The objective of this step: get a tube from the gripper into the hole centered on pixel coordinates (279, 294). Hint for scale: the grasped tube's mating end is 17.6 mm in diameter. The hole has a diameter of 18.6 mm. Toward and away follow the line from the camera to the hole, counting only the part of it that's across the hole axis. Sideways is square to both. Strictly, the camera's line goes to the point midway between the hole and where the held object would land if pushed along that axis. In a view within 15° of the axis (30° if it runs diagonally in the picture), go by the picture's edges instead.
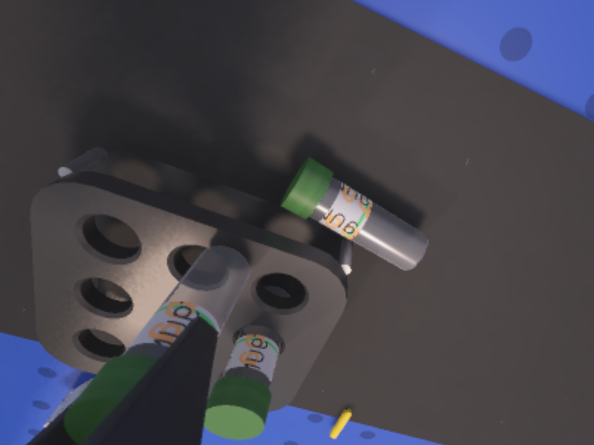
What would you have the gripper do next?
Swing the tube's back end 2° right and 5° to the far side, pivoting on its tip. Move the tube 21.4 mm right and 7.8 mm to the far side. Then push it straight in.
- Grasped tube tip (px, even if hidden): (225, 265)
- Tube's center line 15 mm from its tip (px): (207, 294)
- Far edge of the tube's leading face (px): (219, 282)
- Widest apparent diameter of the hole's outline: 51 px
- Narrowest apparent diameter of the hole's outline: 36 px
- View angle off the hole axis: 46°
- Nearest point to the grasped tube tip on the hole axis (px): (278, 300)
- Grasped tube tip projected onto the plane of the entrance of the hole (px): (228, 260)
